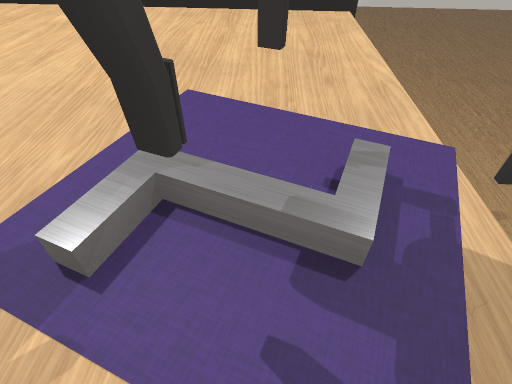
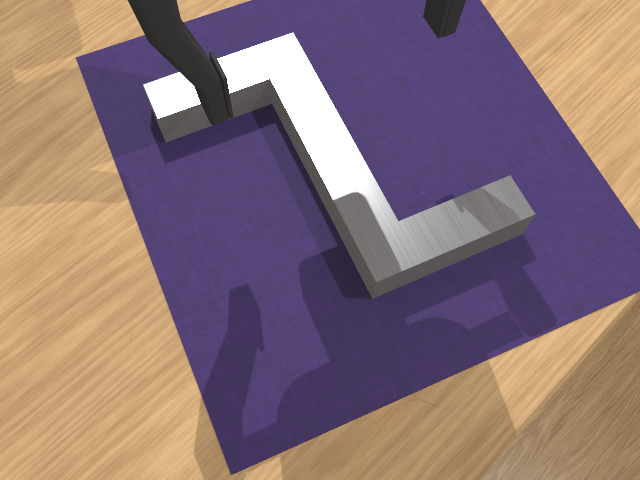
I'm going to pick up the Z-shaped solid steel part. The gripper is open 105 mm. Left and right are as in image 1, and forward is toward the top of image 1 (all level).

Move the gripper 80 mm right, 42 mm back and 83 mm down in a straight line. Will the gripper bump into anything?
Yes
